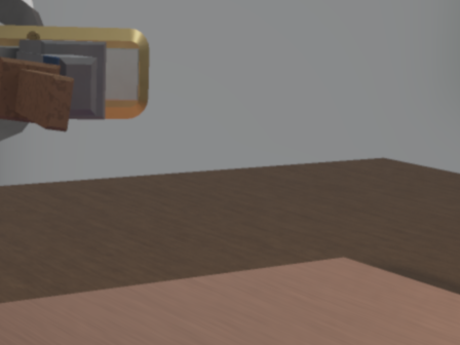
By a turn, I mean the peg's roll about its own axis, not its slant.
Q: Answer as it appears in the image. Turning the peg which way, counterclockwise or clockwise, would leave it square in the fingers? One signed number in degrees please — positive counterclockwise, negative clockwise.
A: 7
